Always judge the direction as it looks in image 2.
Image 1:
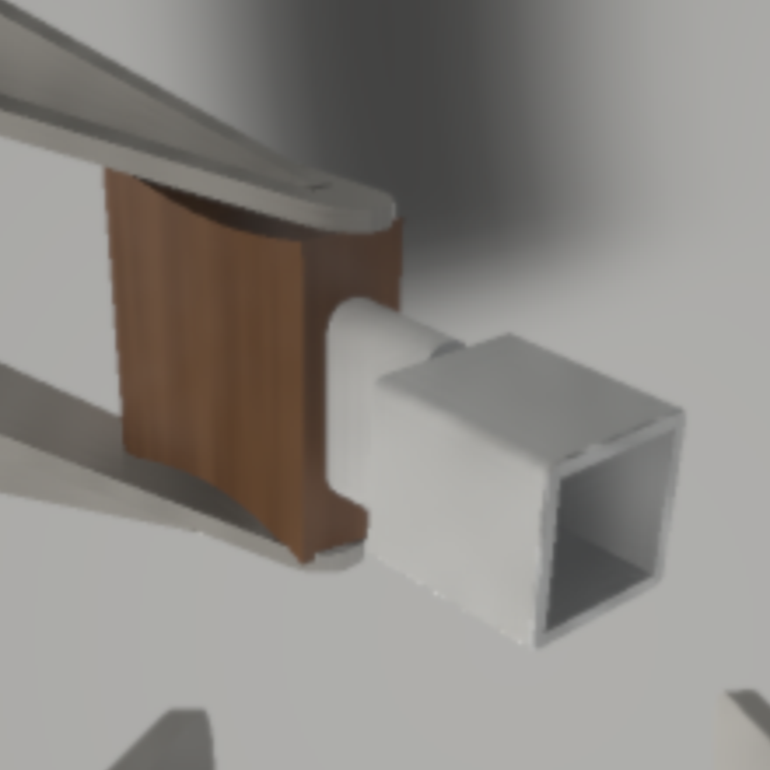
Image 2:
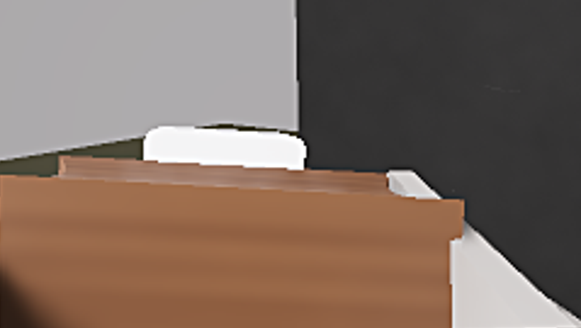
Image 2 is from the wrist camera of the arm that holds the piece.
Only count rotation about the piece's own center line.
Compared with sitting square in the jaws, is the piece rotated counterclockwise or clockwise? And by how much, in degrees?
5 degrees clockwise

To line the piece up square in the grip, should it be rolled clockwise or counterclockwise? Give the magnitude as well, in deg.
5 degrees counterclockwise
